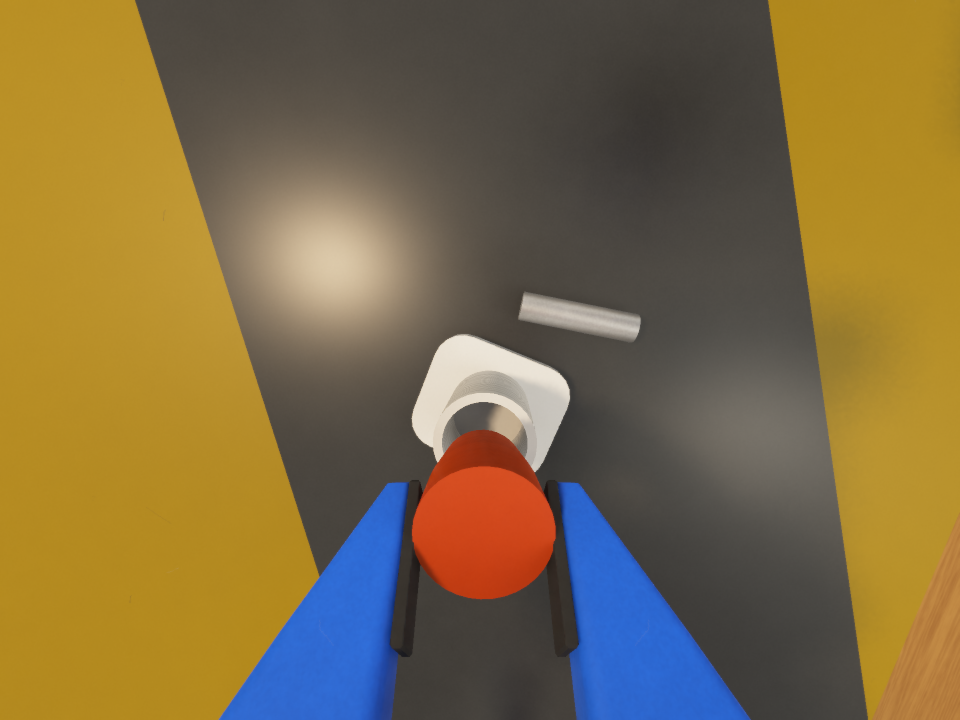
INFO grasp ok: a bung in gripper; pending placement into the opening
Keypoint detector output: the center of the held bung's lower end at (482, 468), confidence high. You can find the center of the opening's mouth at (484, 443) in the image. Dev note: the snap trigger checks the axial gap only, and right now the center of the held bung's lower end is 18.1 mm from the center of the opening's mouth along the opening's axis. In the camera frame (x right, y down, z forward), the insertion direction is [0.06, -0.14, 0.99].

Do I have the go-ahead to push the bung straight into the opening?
Not yet. Swing the bung's tail end 3° to the left, pivoting on its leading end. Then slide it straight in.
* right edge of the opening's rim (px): (527, 449)
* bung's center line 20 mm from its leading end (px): (483, 506)
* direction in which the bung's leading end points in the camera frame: [0.00, -0.15, 0.99]
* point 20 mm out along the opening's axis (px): (480, 470)
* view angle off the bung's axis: 23°
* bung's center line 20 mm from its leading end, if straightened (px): (477, 506)
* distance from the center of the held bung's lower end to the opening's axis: 0.3 mm
